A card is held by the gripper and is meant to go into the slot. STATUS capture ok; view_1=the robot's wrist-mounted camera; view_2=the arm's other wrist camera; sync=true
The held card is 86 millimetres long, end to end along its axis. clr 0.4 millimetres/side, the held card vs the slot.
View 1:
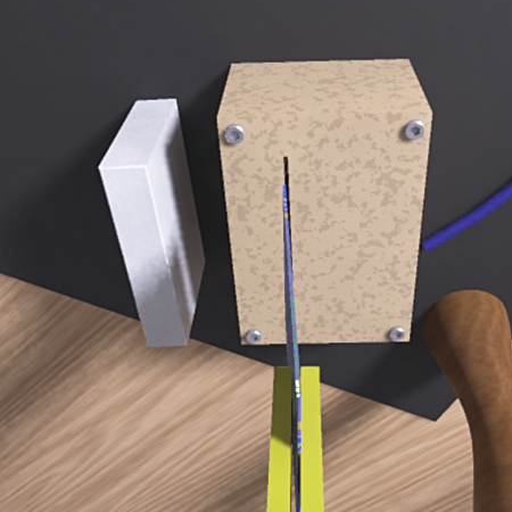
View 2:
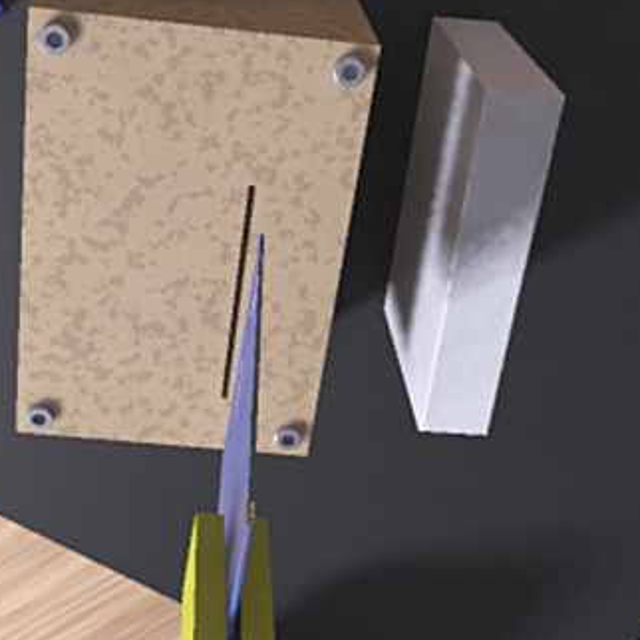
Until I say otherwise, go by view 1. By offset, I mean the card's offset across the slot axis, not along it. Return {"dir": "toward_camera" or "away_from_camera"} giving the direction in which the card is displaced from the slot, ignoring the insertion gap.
{"dir": "toward_camera"}
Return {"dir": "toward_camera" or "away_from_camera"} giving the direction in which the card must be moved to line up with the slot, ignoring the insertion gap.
{"dir": "away_from_camera"}
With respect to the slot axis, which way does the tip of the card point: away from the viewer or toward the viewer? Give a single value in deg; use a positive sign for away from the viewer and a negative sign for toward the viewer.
0.4
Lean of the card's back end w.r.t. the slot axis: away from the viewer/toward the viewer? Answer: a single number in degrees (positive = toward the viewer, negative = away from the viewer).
0.4
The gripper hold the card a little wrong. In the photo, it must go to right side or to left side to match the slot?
Right side
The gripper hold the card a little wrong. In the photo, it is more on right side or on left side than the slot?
Left side
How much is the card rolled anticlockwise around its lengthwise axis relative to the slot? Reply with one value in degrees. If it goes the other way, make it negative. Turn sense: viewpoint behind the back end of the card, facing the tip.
-1.5
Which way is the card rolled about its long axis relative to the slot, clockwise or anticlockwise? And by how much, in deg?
1.5° clockwise
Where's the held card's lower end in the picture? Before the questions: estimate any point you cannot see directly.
[285, 254]
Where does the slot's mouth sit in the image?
[288, 223]
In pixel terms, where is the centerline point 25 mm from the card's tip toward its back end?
[288, 302]
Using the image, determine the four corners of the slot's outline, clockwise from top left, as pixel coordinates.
[283, 158], [288, 158], [293, 280], [289, 280]
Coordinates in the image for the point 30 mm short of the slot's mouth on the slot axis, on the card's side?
[287, 273]
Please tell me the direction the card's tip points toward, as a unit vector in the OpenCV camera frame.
[-0.06, -0.56, 0.83]
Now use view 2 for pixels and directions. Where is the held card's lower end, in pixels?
[242, 349]
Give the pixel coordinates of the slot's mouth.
[237, 297]
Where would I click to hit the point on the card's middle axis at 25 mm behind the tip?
[238, 419]
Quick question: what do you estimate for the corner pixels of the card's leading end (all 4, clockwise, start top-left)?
[259, 240], [263, 240], [228, 448], [223, 448]
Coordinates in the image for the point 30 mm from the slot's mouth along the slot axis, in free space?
[240, 369]
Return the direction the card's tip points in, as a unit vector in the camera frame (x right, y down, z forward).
[0.04, -0.45, 0.89]
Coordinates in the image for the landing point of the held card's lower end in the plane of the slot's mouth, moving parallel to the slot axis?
[240, 301]
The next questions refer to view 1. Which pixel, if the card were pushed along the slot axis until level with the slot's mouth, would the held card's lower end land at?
[286, 221]
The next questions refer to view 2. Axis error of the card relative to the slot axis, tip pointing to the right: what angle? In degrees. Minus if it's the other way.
3.3
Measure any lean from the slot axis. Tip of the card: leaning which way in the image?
Right
